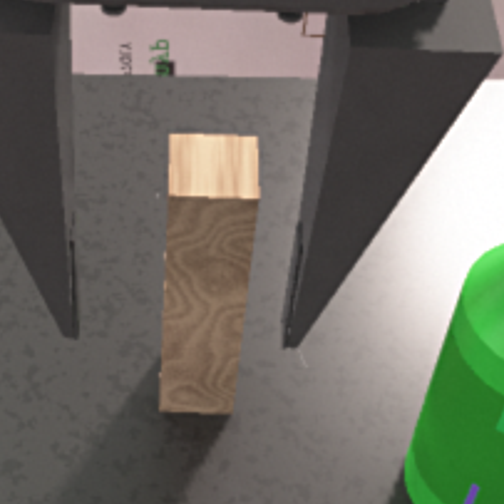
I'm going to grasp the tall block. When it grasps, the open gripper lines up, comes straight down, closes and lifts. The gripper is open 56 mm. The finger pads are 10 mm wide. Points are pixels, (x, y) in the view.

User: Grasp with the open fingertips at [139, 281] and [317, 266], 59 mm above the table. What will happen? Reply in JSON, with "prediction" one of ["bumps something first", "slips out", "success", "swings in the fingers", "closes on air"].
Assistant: {"prediction": "success"}
